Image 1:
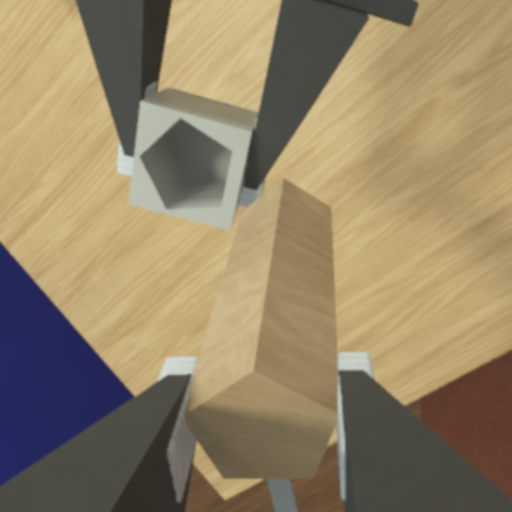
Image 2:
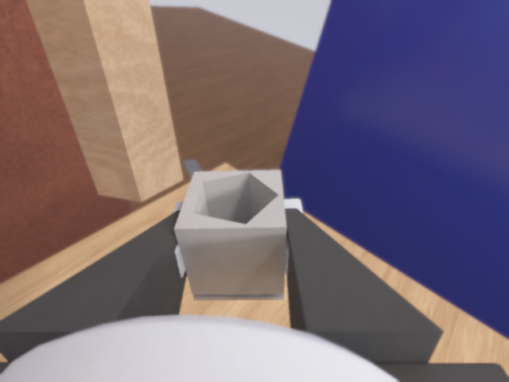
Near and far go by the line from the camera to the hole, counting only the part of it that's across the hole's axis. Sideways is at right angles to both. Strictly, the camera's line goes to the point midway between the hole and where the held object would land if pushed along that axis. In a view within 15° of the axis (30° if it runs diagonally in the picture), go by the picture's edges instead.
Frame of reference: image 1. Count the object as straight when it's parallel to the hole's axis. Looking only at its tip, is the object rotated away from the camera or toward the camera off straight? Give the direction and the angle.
Toward the camera, 5°

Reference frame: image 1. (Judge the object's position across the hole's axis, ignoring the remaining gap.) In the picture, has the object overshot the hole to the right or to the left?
It has overshot to the right.

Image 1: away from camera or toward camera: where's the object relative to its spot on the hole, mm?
away from camera, 3.3 mm
